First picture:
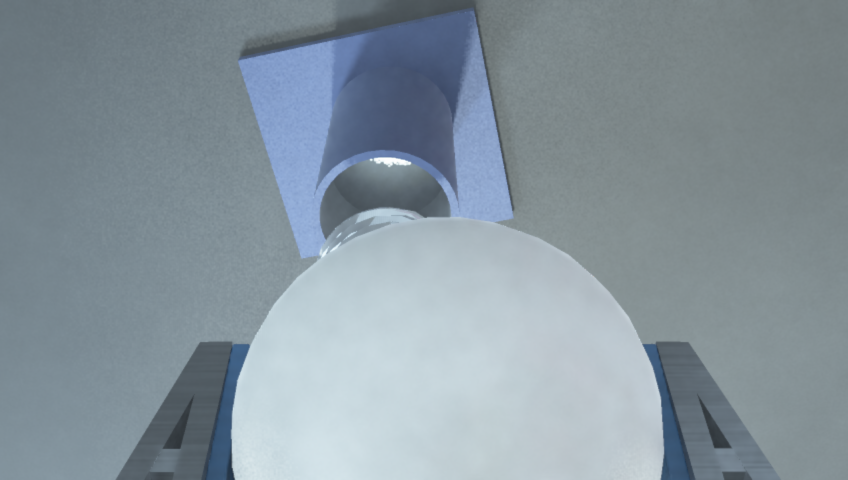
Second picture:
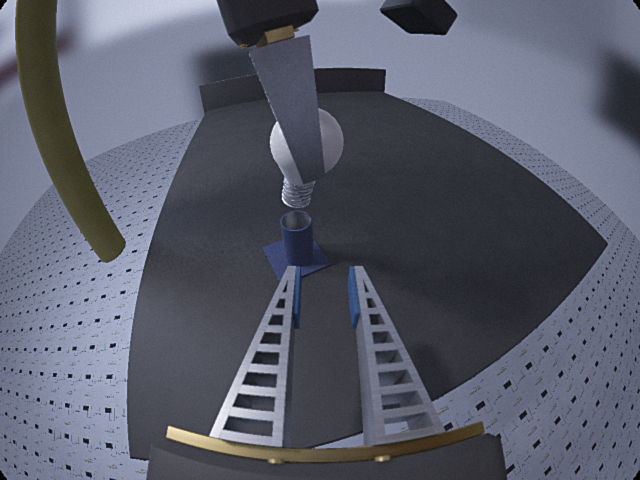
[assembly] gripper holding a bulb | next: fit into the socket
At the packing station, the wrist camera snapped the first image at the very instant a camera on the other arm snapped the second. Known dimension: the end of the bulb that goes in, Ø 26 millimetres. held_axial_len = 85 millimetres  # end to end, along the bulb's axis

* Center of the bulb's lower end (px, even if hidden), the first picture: [383, 271]
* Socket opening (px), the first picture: [385, 218]
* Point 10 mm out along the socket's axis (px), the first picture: [383, 241]
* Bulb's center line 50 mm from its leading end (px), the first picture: [434, 398]
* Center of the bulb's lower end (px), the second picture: [295, 199]
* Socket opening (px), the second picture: [296, 220]
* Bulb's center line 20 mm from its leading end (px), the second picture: [299, 181]
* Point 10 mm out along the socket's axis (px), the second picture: [295, 212]
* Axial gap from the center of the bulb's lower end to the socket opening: 24.4 mm
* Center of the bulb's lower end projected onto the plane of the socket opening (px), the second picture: [298, 220]
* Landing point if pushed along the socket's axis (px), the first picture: [387, 210]
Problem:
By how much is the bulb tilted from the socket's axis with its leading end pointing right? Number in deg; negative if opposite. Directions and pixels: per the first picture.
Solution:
-9
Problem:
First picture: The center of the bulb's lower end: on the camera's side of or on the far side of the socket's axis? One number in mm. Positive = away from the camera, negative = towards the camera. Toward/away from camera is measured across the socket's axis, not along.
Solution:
-1.9
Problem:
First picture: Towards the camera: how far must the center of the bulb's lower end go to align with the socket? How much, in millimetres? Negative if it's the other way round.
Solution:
-1.9
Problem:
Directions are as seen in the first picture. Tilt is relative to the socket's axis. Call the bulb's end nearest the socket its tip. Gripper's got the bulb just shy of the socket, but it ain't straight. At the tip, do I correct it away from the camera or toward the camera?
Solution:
Toward
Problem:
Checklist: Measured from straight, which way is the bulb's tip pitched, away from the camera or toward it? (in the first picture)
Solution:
The tip is pitched 11° away from the camera.
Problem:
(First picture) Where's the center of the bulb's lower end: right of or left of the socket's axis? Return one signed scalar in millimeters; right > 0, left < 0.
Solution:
0.2
